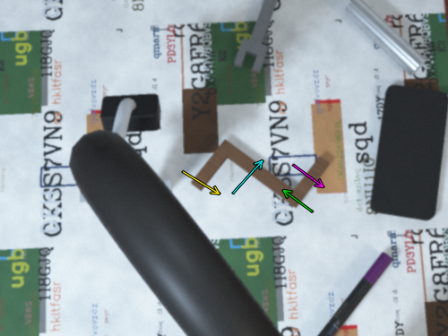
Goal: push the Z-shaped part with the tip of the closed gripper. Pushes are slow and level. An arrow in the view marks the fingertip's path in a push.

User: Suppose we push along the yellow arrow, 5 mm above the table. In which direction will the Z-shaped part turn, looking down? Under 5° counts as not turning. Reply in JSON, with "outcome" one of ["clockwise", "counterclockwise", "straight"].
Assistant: {"outcome": "counterclockwise"}
